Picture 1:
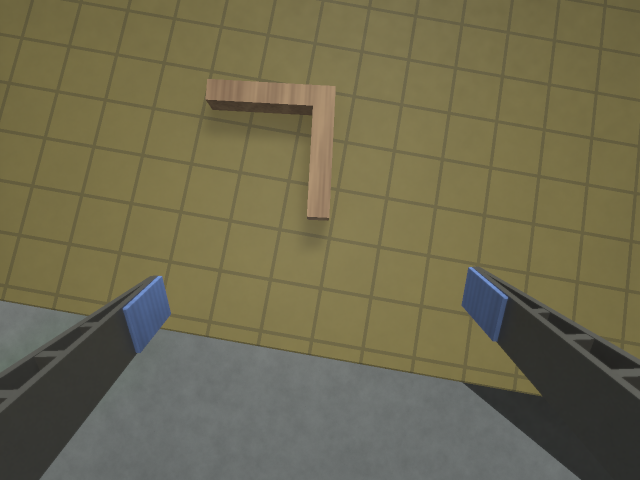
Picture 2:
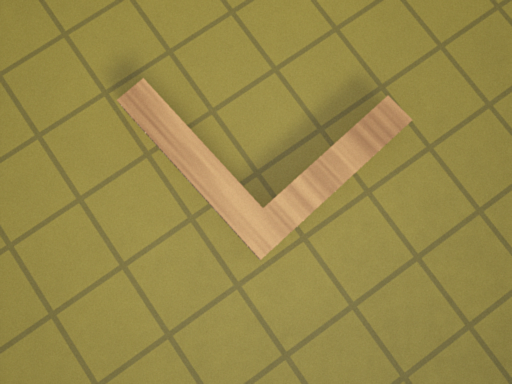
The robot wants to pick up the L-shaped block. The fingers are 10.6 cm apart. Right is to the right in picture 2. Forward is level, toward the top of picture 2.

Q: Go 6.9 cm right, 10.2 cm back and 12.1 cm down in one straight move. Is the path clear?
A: Yes.
